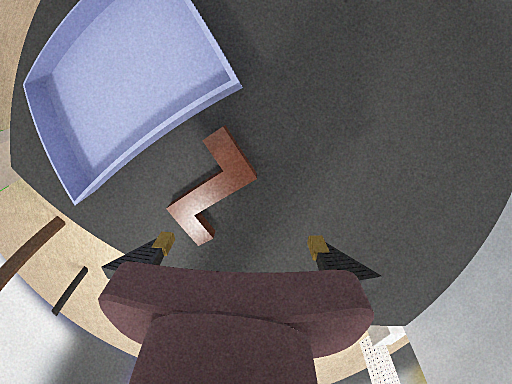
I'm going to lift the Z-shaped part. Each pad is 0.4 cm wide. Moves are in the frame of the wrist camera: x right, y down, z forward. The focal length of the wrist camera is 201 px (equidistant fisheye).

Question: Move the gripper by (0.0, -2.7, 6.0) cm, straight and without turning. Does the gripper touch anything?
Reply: Yes

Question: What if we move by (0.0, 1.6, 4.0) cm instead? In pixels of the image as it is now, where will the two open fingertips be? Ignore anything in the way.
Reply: (192, 243) and (296, 245)

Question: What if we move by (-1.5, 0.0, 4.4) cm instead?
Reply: (178, 225) and (280, 228)

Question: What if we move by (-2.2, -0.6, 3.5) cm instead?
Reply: (167, 220) and (273, 224)

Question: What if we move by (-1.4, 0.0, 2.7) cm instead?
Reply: (172, 229) and (283, 232)

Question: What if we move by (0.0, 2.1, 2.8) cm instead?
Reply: (188, 252) and (298, 255)

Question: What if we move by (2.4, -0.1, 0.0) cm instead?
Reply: (206, 235) and (339, 235)

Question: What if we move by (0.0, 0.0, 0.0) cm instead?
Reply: (174, 235) and (307, 239)

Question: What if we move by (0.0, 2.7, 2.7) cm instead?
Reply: (188, 259) and (298, 262)
